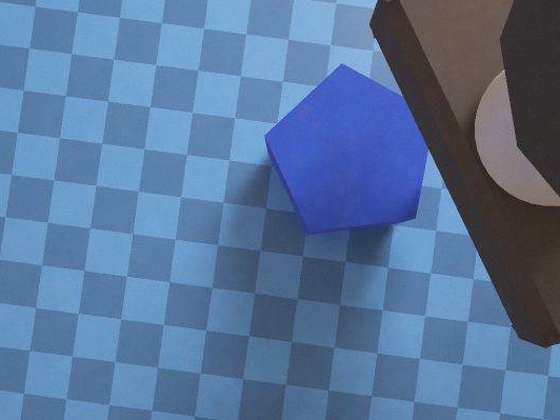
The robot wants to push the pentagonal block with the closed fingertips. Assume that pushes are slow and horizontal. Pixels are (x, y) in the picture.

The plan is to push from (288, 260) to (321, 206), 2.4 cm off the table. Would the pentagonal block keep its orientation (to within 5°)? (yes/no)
yes
